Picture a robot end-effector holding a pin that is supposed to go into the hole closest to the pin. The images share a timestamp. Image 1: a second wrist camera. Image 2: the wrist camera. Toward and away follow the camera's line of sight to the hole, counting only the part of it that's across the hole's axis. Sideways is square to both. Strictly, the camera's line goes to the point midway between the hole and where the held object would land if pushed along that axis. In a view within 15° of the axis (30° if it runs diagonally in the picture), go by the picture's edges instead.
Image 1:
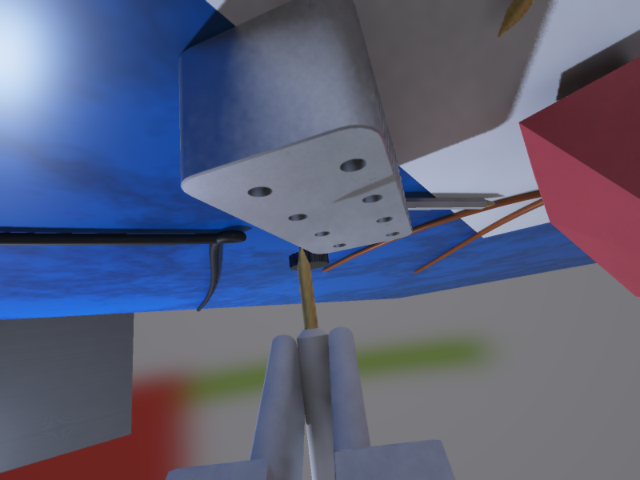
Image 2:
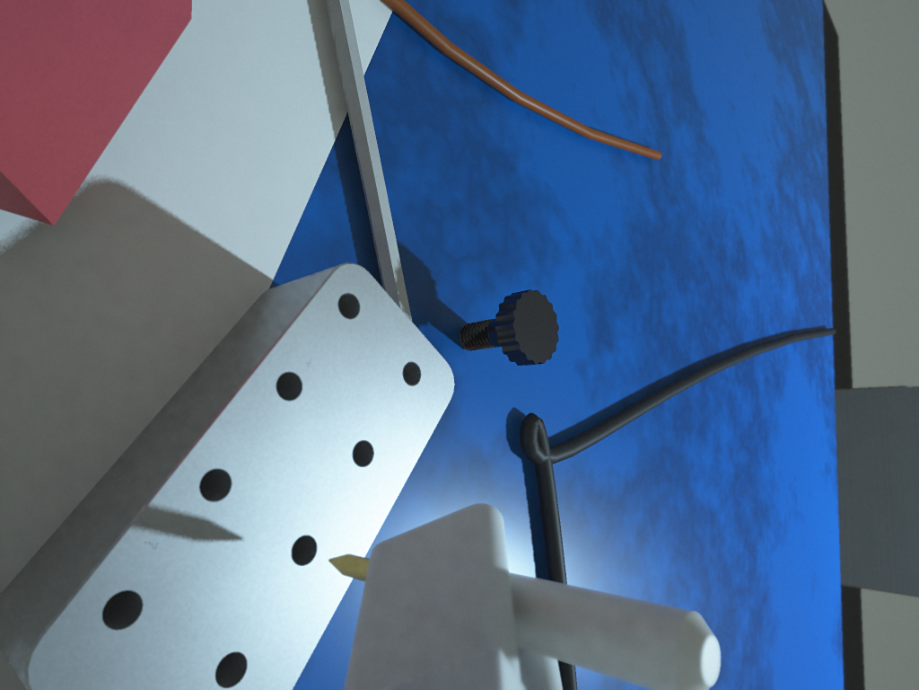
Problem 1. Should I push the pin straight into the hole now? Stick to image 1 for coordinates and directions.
Yes. It's lined up and straight, so push it straight in.
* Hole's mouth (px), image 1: (297, 217)
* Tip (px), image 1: (301, 247)
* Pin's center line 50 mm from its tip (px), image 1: (324, 435)
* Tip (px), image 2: (329, 560)
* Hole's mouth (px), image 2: (304, 550)
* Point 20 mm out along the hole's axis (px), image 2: (363, 565)
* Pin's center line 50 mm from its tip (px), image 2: (542, 616)
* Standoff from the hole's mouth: 9.9 mm
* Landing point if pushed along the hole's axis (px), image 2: (302, 552)
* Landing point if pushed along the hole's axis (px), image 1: (297, 216)

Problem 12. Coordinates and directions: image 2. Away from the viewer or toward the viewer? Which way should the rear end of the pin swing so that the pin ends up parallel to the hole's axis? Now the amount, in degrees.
0 degrees
